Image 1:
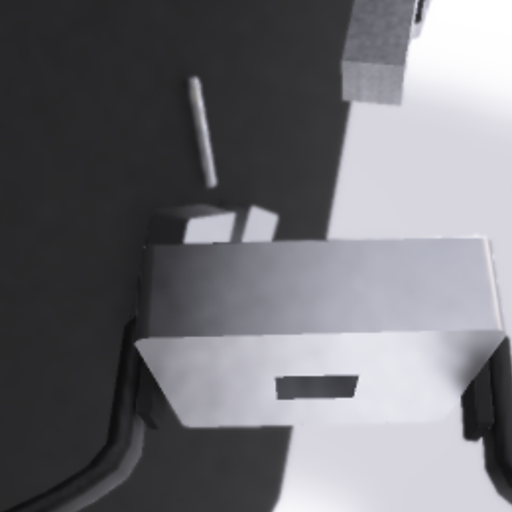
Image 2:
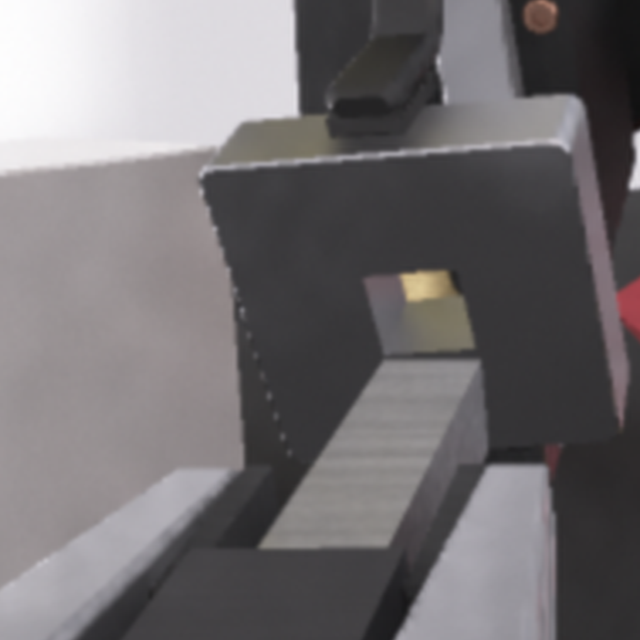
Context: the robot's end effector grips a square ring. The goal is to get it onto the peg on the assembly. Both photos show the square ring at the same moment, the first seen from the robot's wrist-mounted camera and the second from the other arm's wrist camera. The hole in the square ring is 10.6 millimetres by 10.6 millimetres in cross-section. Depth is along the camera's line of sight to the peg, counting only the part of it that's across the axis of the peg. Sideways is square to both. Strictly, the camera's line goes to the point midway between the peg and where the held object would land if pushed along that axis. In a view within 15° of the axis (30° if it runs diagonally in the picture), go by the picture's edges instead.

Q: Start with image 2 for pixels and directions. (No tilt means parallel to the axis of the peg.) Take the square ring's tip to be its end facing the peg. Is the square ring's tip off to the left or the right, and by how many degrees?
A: The right, 7°
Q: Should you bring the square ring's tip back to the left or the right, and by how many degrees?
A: The left, 7°
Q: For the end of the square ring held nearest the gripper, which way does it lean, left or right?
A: left
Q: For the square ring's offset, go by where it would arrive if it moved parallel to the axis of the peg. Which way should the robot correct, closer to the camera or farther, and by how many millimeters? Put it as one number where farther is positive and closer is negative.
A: -8.1 mm
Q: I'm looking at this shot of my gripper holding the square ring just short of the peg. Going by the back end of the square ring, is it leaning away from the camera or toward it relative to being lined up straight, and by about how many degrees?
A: Toward the camera, 11°
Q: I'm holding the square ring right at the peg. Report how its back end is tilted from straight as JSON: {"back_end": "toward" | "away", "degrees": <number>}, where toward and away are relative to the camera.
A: {"back_end": "toward", "degrees": 11}
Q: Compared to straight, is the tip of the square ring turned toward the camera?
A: No
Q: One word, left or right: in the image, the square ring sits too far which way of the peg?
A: left
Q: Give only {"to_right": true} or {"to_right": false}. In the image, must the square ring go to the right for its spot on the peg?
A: {"to_right": true}
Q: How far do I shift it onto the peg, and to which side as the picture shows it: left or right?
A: 6.1 mm to the right
